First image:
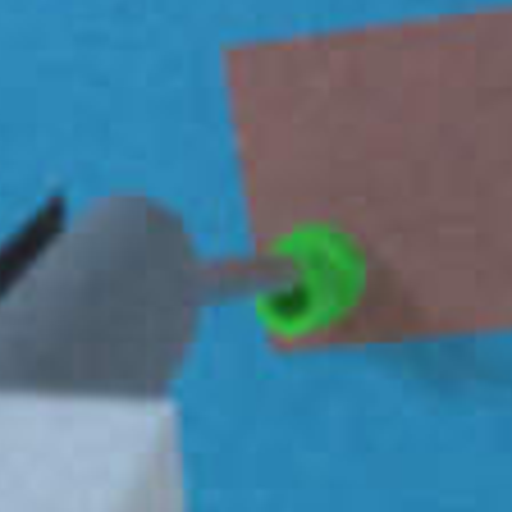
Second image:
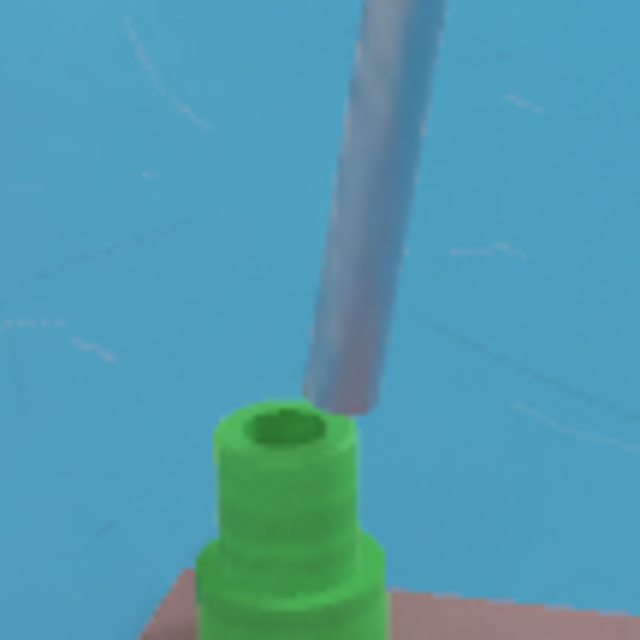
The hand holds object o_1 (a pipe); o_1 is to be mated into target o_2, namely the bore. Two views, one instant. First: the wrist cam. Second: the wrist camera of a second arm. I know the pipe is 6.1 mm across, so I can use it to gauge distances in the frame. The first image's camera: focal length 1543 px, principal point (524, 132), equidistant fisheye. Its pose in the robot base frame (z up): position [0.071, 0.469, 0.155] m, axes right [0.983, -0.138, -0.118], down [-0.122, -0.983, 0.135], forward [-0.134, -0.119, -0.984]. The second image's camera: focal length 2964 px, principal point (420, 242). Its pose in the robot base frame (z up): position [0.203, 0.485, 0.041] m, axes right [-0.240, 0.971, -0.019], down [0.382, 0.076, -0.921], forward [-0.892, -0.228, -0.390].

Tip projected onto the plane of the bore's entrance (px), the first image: (288, 267)
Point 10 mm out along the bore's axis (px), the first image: (269, 316)
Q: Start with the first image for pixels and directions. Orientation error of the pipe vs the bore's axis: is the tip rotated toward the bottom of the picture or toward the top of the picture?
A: Down
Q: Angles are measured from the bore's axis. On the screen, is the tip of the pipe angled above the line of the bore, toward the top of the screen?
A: No
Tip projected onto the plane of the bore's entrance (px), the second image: (342, 439)
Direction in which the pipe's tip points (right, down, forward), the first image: [0.10, 0.06, 0.99]
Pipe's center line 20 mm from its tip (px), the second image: (377, 169)
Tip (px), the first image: (281, 272)
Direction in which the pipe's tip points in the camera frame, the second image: [-0.15, 0.87, 0.46]
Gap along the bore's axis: 0.0038 m
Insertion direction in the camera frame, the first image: [0.12, -0.14, 0.98]
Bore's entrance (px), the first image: (287, 299)
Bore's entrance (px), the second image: (285, 428)
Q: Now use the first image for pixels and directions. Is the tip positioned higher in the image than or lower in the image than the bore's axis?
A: Higher
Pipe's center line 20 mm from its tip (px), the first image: (244, 277)
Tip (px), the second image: (340, 395)
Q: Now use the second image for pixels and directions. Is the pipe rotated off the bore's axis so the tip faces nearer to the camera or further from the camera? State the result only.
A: Further
